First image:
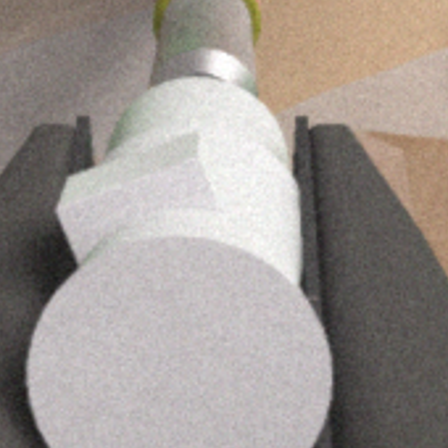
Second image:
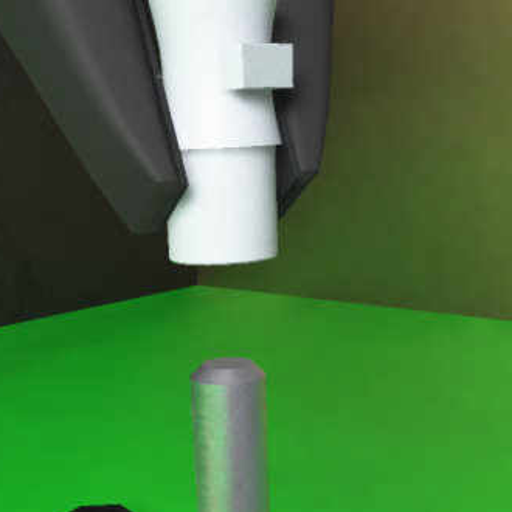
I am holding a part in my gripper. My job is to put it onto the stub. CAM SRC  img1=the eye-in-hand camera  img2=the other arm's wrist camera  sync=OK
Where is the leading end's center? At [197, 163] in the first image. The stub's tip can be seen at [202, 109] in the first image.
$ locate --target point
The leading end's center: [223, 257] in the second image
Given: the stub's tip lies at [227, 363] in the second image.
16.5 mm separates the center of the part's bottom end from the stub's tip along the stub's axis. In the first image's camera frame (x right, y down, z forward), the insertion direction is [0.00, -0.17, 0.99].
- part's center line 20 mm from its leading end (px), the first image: [189, 258]
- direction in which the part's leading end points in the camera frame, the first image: [0.01, -0.18, 0.98]
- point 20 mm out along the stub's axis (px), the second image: [221, 234]
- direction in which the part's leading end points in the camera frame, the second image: [0.05, 0.95, 0.31]
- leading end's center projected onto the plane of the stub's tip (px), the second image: [228, 363]
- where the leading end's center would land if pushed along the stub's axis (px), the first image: [200, 109]
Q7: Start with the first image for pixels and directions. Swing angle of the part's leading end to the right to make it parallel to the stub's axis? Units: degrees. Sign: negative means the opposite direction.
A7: 0
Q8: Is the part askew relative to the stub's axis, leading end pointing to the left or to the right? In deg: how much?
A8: 0 deg
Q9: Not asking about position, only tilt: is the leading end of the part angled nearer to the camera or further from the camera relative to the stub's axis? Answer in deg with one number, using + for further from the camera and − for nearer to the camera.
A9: -1
